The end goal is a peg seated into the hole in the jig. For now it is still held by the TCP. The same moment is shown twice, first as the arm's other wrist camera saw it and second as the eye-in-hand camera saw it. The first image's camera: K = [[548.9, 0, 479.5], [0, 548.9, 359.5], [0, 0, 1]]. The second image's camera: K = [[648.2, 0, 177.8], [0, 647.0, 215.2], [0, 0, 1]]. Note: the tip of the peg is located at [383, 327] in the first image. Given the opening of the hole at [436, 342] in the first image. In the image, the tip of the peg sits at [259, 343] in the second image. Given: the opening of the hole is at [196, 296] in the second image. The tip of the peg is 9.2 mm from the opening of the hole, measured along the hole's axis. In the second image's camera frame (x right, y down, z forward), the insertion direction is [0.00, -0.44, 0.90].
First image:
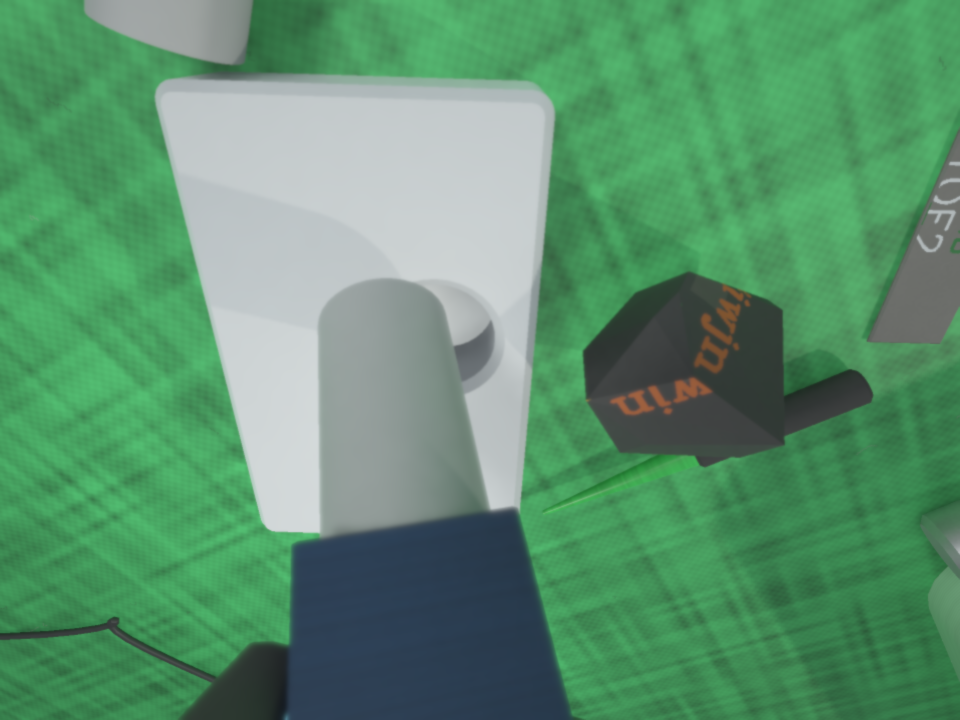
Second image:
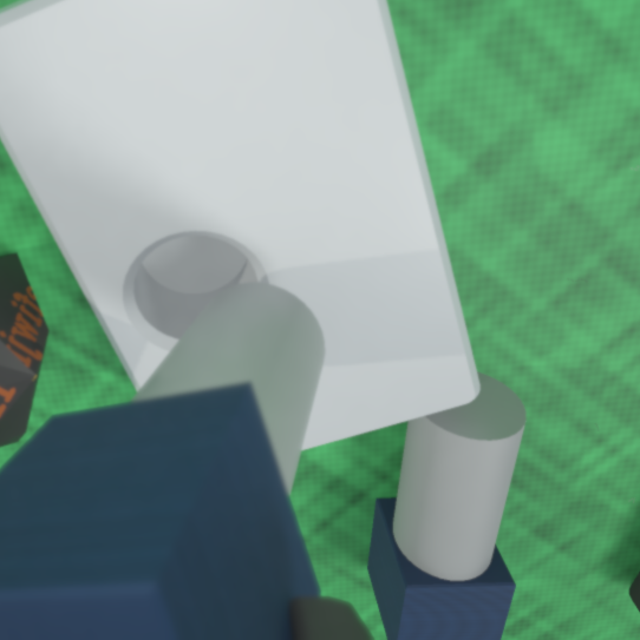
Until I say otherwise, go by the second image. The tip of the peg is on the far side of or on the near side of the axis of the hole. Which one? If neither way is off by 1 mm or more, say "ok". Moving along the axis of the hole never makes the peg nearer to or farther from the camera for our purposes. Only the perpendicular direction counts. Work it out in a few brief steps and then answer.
The second image: tip at [259, 343], hole at [196, 296]
The first image: tip at [383, 327], hole at [436, 342]
Let g be the gap along the axis, d the offset away from the second image's camera, and s the offset to the right in the second image
s ≈ 10.6 mm
In the second image it looks 9.1 mm out along the axis: 0.54 g + 0.84 d - 0.07 s = 9.1
In the first image it looks -1.1 mm out along the axis: 0.5 g - 0.87 d - 0.07 s = -1.1
Solving: g = 9.3 mm, d = 5.7 mm
=> Far side
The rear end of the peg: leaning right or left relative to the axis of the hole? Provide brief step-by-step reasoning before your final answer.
Tip at [259, 343]
50 mm back along its center line: [166, 527]
If it were straight, that would be at [309, 618]
The difference has a component of 130.8 px left
At about 9.04 px/mm, that's 130.8 / 9.04 = 14.5 mm
Its rear end leans asin(14.5 / 50) = 17° that way, so its tip points right
=> Left
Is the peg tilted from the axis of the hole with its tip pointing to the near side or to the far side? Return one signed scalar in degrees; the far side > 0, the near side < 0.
15
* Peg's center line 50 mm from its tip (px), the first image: [417, 606]
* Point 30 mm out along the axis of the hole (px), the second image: [201, 406]
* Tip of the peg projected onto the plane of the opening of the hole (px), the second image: [253, 314]
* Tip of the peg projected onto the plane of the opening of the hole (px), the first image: [391, 305]
